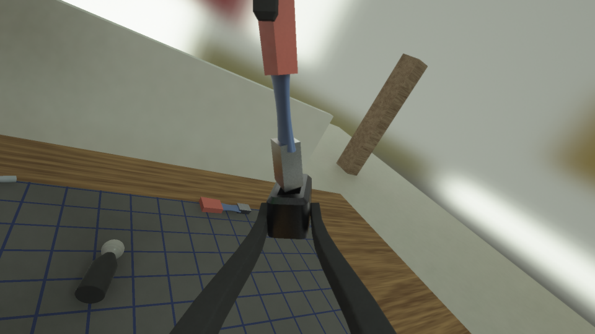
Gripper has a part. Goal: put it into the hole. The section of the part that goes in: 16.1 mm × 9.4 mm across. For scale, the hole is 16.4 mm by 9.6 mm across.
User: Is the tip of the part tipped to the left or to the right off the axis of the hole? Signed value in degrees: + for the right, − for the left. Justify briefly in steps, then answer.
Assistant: Tip at (289, 184)
50 mm back along its center line: (279, 65)
If it were straight, that would be at (289, 65)
The difference has a component of 9.8 px to the left
At about 2.55 px/mm, that's 9.8 / 2.55 = 3.8 mm
Its back end leans asin(3.8 / 50) = 4° that way, so its tip points to the right
=> 4

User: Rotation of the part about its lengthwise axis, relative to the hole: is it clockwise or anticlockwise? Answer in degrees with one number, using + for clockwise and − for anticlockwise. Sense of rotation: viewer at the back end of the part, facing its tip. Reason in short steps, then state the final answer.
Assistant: Across its tip, its midline runs from (280, 186) to (299, 182)
Matched to the hole, that would run from (279, 184) to (299, 183)
So it's rolled about 24° anticlockwise
=> -24

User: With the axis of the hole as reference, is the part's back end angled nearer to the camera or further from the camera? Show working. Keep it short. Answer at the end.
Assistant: If it were straight, the part would be seen about 70° from end-on
It's seen about 68° from end-on
Its back end leans 70 - 68 = 2° nearer to the camera, so its tip points further from the camera
=> nearer

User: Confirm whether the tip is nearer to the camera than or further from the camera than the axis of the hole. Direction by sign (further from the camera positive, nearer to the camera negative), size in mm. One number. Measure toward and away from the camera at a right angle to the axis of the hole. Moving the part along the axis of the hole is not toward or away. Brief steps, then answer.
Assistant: Tip at (289, 184), hole at (290, 189)
Gap along the axis ≈ 3.0 mm
Pushed straight in, it lands at (289, 190)
Its miss has a component of 1.4 px nearer to the camera
Scale that way ≈ 0.79 px/mm
Offset = 1.4 / 0.79 = 1.8 mm
=> -1.8

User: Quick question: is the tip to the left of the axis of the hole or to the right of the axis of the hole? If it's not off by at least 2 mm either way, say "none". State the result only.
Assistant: none
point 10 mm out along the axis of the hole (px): (290, 167)
